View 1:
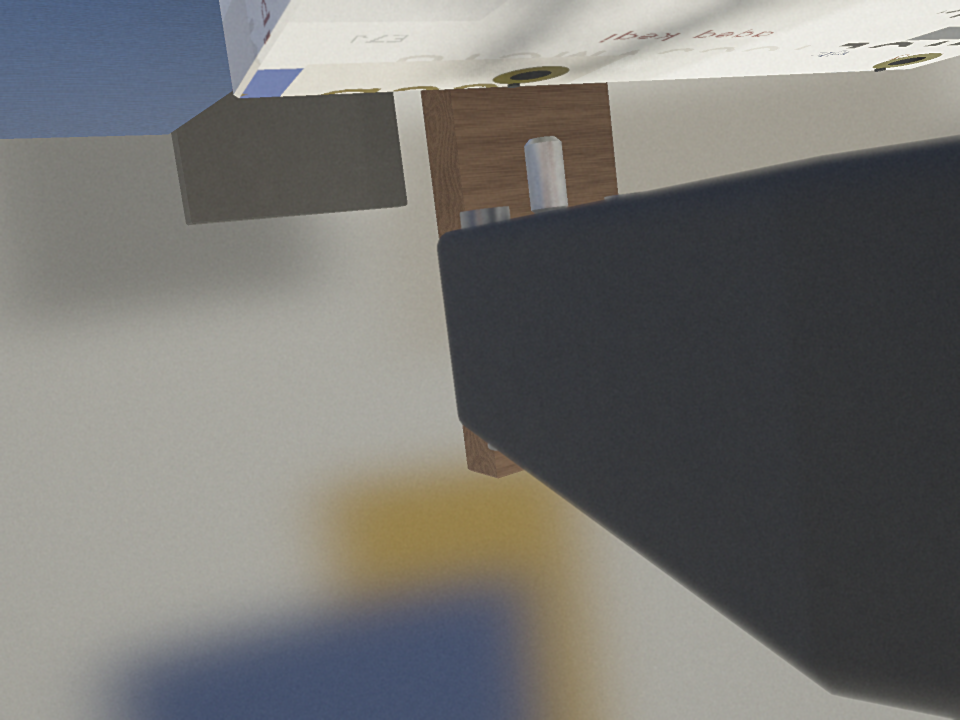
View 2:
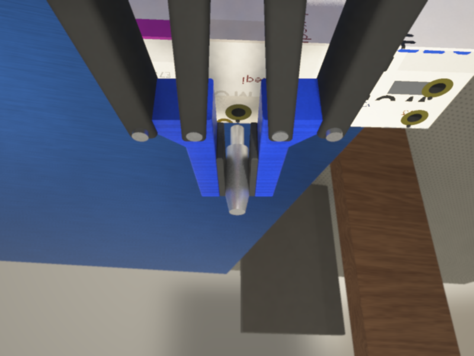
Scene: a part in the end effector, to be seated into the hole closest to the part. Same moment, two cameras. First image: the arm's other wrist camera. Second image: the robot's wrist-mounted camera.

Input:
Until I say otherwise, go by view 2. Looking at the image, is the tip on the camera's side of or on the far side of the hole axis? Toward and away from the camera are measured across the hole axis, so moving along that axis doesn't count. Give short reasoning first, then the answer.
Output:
View 2: tip at (237, 127), hole at (238, 112)
View 1: tip at (542, 138), hole at (530, 75)
Let g be the gap along the axis, d the offset away from view 2's camera, and s the offset to the right in view 2
s ≈ -0.5 mm
In view 2 it looks 6.1 mm out along the axis: 0.8 g + 0.61 d = 6.1
In view 1 it looks 9.0 mm out along the axis: 0.98 g + 0.16 d + 0.08 s = 9.0
Solving: g = 9.7 mm, d = -2.7 mm
=> camera's side
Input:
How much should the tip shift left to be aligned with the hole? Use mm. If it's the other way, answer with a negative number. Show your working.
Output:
Tip at (237, 127), hole at (238, 112)
Gap along the axis ≈ 9.6 mm
Pushed straight in, it lands at (237, 108)
Its miss has a component of 1.2 px left
Scale that way ≈ 2.32 px/mm
Offset = 1.2 / 2.32 = 0.5 mm
=> -0.5
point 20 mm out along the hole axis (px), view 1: (545, 210)
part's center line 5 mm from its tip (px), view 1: (545, 172)
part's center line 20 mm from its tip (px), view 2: (237, 169)
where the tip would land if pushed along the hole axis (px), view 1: (534, 71)
